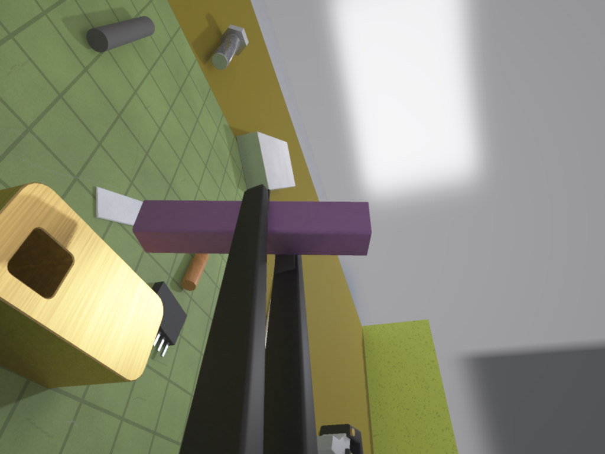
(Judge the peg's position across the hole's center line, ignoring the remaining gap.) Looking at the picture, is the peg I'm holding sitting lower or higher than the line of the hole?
higher
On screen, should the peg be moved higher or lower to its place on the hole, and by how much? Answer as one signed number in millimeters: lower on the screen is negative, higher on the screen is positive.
-5.8 mm
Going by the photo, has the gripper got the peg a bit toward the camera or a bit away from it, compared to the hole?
A bit away from the camera, 26.6 mm.
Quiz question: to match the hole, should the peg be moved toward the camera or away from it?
Toward it
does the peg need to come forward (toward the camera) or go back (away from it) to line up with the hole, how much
forward, 26.6 mm
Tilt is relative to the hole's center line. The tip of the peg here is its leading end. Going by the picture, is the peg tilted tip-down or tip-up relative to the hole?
tip-up
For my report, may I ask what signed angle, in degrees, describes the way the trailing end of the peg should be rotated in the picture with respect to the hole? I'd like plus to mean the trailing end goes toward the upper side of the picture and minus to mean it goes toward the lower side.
+11°
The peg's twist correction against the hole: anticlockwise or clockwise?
The twist correction is clockwise.
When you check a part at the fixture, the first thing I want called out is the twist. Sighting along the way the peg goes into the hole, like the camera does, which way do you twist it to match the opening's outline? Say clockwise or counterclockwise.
clockwise
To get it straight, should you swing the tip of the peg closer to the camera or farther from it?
farther
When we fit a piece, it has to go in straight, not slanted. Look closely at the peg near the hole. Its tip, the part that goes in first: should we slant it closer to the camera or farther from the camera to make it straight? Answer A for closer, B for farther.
B
